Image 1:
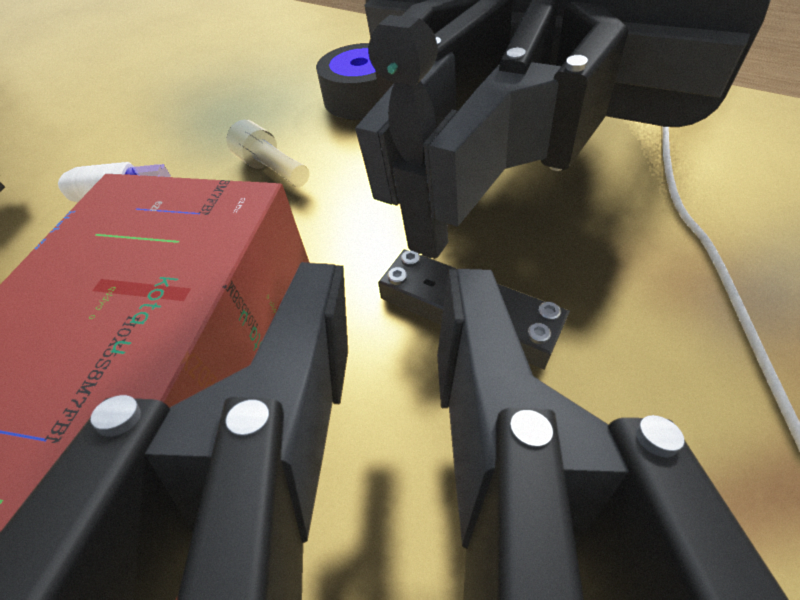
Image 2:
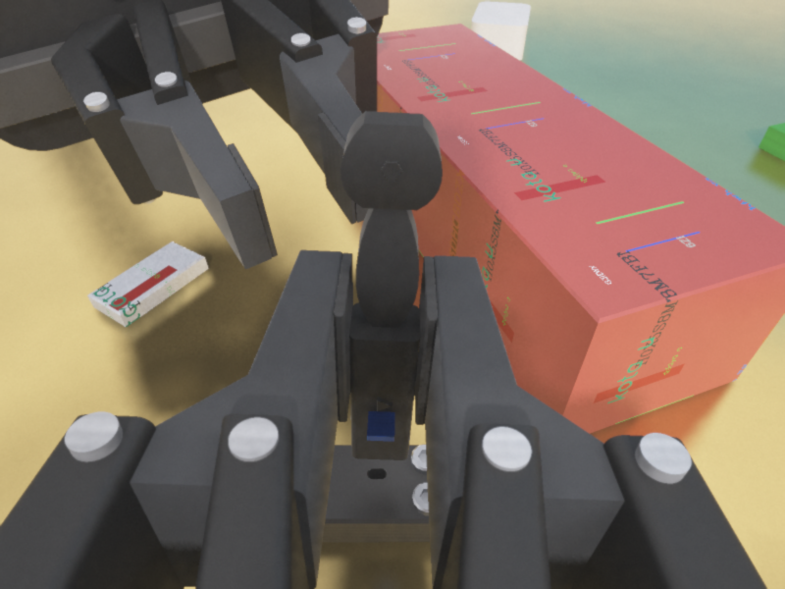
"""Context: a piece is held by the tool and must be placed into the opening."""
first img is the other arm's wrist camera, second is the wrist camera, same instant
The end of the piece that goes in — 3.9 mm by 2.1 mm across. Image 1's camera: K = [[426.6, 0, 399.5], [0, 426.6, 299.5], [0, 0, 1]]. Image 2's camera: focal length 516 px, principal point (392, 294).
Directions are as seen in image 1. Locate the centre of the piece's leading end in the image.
(429, 255)
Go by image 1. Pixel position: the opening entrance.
(429, 282)
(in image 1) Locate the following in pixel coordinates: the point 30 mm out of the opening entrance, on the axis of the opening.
(427, 214)
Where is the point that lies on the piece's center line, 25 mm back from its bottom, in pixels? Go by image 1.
(421, 195)
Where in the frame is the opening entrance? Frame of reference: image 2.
(377, 473)
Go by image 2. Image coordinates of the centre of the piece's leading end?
(380, 454)
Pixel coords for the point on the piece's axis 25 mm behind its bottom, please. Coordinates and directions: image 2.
(383, 369)
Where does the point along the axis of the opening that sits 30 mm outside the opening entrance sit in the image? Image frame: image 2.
(373, 390)
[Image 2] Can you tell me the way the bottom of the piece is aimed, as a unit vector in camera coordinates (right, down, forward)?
[-0.04, 0.78, 0.63]
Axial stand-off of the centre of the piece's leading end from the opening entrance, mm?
11.2 mm
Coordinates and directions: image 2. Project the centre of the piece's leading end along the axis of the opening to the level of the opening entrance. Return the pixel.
(380, 482)
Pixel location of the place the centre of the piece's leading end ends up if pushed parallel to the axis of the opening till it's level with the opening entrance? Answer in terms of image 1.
(429, 277)
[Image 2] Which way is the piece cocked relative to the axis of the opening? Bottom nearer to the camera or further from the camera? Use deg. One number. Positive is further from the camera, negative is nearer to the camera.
-4
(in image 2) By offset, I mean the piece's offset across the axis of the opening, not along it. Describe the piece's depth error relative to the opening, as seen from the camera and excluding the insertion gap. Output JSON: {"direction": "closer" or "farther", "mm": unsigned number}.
{"direction": "closer", "mm": 2.0}
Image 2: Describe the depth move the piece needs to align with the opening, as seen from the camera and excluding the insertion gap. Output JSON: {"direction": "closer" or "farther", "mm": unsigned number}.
{"direction": "farther", "mm": 2.0}
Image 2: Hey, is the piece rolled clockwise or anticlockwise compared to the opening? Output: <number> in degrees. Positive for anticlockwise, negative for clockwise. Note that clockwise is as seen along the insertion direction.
-1
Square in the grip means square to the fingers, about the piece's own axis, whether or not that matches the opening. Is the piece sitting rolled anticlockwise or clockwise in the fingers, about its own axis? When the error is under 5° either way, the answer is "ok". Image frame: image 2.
ok
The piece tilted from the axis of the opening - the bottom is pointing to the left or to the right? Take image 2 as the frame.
left
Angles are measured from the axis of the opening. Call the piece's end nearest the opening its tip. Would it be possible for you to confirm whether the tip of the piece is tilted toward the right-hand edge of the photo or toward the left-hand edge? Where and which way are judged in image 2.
It is tilted toward the left-hand edge.
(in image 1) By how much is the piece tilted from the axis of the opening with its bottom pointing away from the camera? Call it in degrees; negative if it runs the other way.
+2
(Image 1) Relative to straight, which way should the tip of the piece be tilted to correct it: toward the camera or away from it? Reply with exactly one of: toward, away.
toward
